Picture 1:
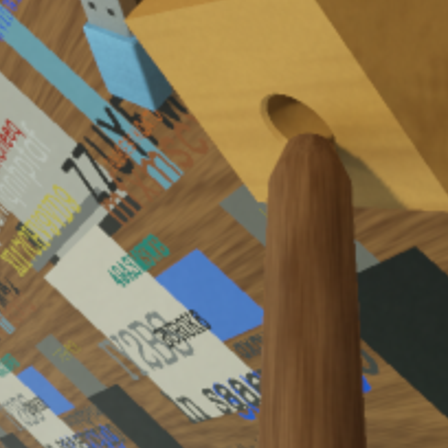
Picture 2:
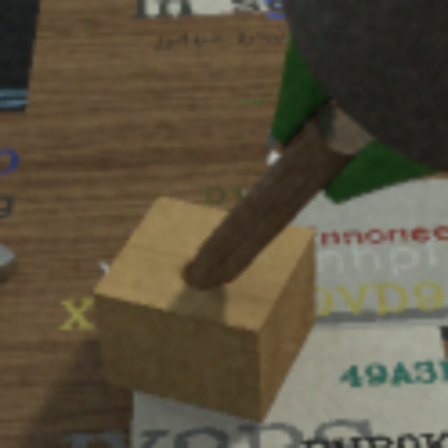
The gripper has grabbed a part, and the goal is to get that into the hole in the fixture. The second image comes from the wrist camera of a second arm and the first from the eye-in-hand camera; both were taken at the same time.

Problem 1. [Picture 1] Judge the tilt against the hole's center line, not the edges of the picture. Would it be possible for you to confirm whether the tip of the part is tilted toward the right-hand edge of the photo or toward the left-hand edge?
It is tilted toward the left-hand edge.
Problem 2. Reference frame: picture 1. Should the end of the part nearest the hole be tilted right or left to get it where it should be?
right
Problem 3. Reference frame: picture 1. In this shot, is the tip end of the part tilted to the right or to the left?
It's tilted to the left.
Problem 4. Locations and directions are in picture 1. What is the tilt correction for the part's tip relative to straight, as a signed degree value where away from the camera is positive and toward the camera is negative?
-24°
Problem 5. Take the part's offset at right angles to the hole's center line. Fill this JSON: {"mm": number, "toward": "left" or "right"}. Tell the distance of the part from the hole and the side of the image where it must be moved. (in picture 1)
{"mm": 3.3, "toward": "left"}
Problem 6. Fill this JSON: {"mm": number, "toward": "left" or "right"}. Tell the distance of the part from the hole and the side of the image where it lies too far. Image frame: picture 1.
{"mm": 3.3, "toward": "right"}
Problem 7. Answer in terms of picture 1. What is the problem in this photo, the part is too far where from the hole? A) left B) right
B
